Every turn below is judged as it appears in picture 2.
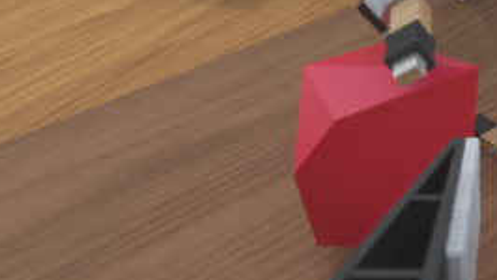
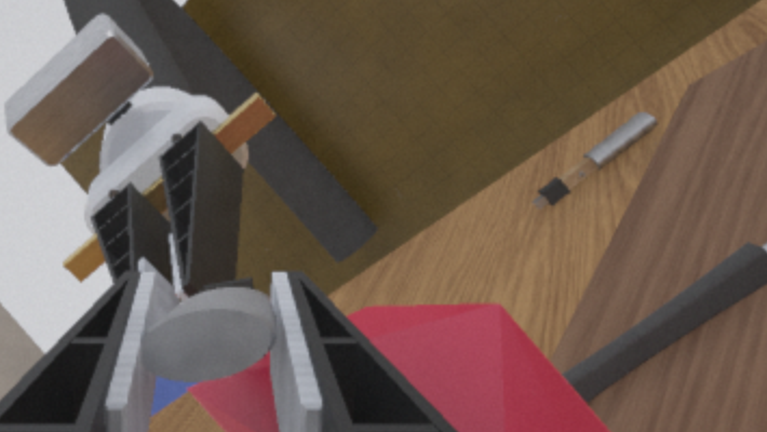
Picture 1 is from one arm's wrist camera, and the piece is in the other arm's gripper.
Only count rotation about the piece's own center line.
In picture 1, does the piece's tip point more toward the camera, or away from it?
toward
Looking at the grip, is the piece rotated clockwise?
no
